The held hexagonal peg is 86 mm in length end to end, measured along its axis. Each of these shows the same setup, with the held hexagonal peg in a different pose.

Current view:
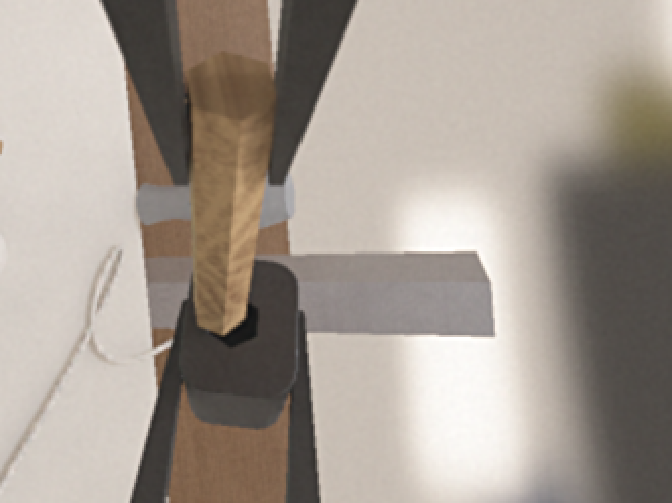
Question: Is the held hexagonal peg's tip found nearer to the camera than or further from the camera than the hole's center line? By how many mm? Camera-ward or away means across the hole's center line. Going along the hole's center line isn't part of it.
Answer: 2.6 mm further
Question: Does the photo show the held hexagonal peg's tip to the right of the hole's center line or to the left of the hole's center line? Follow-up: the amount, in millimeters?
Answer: 3.9 mm left
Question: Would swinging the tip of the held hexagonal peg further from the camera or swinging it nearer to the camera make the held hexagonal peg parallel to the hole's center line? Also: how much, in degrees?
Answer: 1 deg further
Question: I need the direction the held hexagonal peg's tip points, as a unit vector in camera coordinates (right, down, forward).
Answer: [-0.02, 0.59, 0.81]

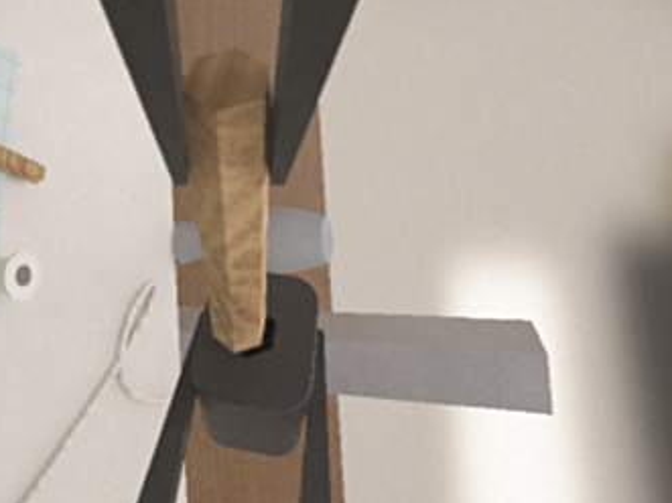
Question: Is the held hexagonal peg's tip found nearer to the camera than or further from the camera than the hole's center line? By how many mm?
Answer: 0.4 mm further
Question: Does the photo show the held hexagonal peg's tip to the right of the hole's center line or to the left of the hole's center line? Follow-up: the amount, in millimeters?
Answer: 2.8 mm left
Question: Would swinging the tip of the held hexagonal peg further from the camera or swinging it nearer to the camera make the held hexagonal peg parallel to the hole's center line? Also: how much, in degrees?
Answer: 0 deg
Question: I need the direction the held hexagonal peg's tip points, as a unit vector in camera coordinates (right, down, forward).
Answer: [0.05, 0.65, 0.76]

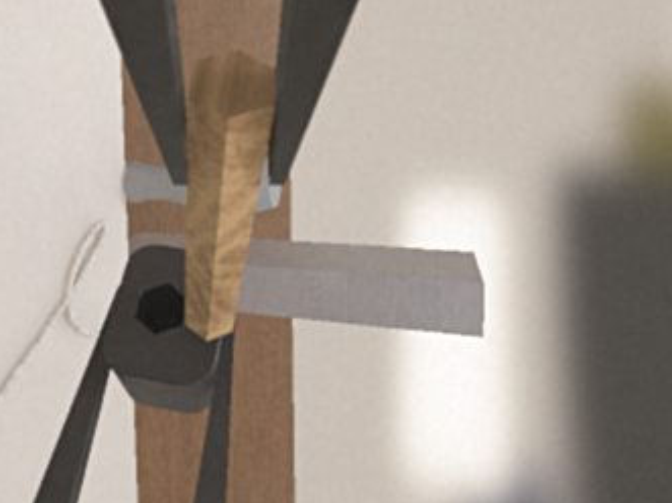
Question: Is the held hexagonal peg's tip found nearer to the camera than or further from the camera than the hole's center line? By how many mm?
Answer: 4.9 mm nearer
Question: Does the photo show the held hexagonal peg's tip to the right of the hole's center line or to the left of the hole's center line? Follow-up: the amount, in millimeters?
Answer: 13.2 mm right
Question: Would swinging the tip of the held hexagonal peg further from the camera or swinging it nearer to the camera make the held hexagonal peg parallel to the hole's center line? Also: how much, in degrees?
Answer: 5 deg further
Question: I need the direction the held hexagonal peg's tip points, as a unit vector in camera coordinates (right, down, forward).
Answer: [-0.05, 0.61, 0.79]

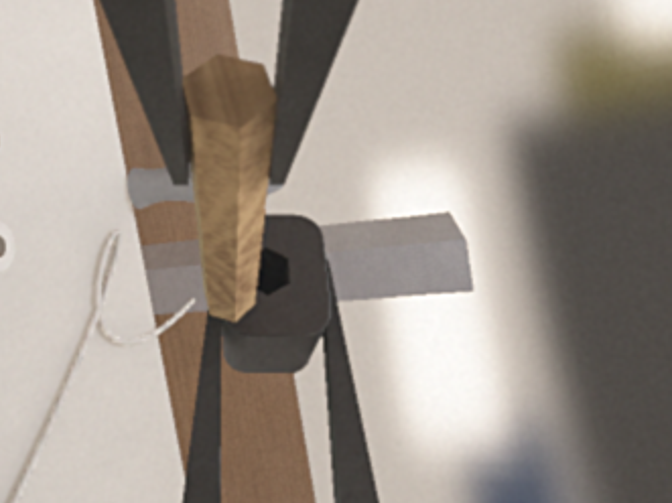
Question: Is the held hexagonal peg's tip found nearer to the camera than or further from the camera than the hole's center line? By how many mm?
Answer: 11.0 mm nearer
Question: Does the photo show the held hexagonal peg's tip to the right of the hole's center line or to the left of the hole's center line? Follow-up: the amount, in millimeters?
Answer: 10.2 mm left
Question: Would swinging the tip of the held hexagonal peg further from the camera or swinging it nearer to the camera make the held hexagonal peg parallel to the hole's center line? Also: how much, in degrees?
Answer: 0 deg
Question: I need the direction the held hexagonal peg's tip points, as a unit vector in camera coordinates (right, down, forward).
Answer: [0.02, 0.54, 0.84]

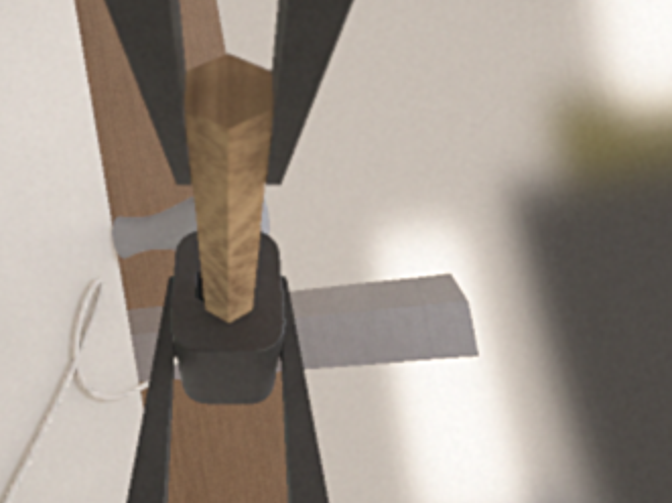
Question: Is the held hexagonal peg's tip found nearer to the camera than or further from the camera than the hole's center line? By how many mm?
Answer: 4.2 mm nearer
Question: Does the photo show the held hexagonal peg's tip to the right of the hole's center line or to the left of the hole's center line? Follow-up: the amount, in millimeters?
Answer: 2.5 mm right
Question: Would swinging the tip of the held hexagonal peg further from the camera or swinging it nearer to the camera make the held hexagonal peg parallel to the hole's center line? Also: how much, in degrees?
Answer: 7 deg nearer
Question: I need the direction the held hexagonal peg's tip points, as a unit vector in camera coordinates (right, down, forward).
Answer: [0.02, 0.54, 0.84]

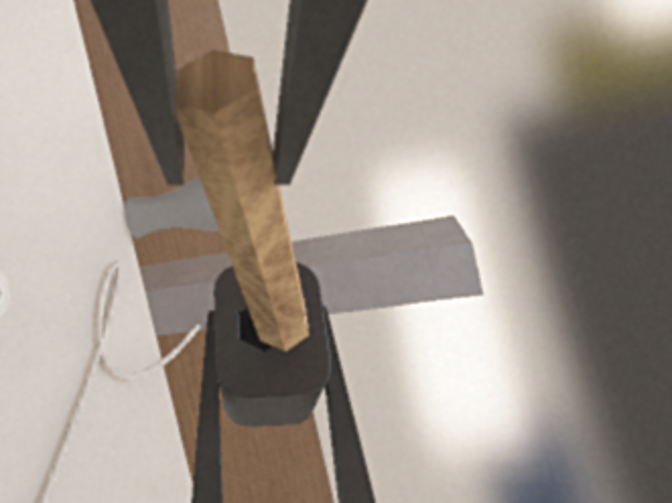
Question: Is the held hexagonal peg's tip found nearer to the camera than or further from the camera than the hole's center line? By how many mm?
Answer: 2.0 mm nearer
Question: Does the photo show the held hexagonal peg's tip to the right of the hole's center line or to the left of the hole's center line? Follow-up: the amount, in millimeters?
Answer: 5.7 mm right
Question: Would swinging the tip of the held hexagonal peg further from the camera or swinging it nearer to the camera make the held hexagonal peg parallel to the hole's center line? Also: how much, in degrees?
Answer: 5 deg further
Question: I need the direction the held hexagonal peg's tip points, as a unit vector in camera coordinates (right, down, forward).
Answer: [0.21, 0.63, 0.74]

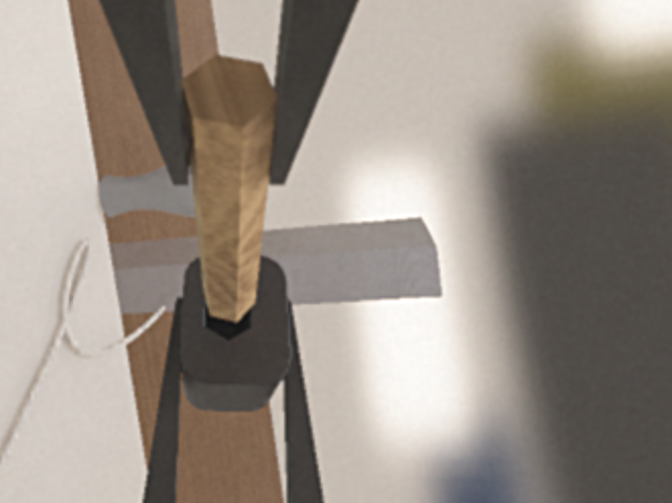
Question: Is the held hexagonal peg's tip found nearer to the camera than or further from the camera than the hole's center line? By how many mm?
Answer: 1.8 mm further
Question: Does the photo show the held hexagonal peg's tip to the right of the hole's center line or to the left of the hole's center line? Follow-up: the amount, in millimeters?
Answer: 0.4 mm left
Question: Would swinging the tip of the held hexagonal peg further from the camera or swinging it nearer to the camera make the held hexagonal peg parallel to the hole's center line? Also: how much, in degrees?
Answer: 0 deg
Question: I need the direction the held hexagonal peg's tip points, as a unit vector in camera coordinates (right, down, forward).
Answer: [0.02, 0.54, 0.84]

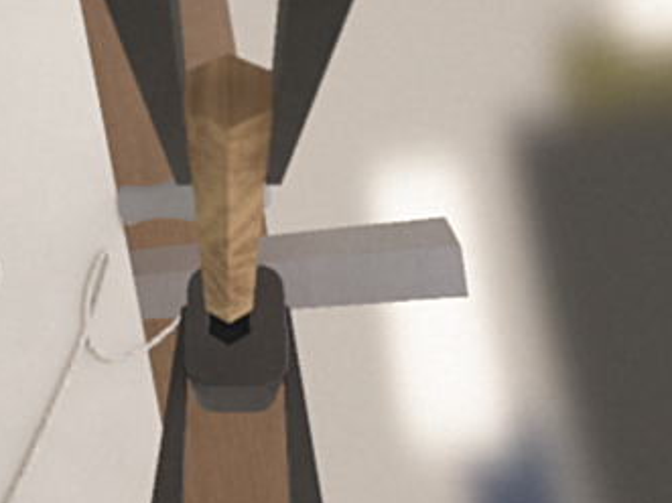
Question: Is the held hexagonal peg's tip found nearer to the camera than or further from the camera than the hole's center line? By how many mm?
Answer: 0.0 mm
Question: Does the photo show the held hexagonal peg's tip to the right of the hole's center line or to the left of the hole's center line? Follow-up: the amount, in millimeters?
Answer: 0.0 mm
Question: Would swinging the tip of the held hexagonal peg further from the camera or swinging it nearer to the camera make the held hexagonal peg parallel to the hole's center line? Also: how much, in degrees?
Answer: 0 deg
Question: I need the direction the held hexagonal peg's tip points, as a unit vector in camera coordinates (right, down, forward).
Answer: [0.02, 0.54, 0.84]
